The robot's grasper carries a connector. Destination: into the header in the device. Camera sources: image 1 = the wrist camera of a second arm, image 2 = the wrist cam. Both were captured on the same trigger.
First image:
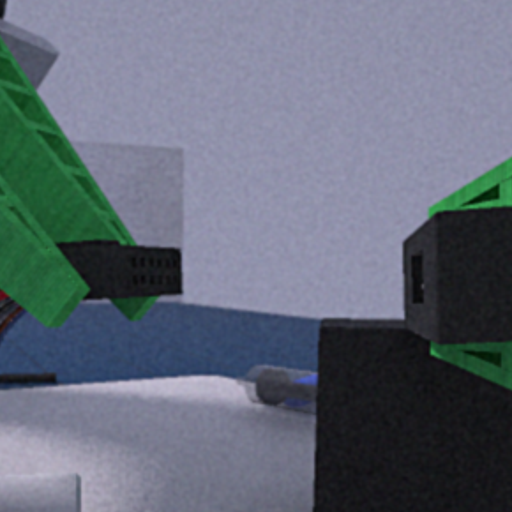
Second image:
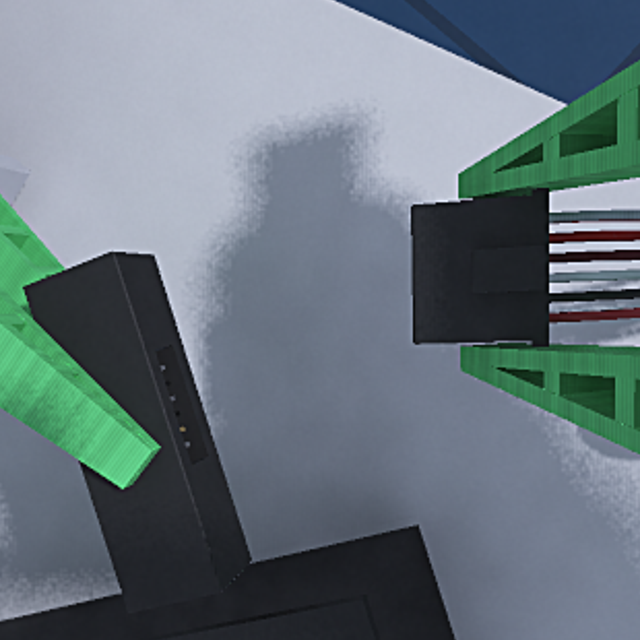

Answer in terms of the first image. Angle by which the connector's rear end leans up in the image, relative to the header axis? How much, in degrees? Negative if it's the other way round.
1
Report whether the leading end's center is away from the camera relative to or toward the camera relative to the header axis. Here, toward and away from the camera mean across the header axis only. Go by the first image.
toward
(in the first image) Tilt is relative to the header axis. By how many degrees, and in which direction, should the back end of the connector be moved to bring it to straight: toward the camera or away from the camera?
16°, toward the camera
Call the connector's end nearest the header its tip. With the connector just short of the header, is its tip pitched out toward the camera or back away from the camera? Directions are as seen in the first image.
Out toward the camera
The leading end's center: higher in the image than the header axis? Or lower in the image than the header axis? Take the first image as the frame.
higher
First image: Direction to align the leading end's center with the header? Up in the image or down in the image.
down
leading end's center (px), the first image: (155, 271)
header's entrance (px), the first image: (417, 278)
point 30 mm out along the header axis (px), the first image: (222, 290)
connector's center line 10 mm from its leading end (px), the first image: (100, 274)
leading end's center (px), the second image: (415, 275)
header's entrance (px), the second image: (182, 404)
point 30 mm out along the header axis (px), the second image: (370, 344)
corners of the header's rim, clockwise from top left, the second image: (154, 348), (173, 345), (208, 456), (192, 465)
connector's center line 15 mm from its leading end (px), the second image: (535, 269)
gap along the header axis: 38.9 mm
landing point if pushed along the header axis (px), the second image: (160, 362)
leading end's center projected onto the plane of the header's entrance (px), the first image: (421, 254)
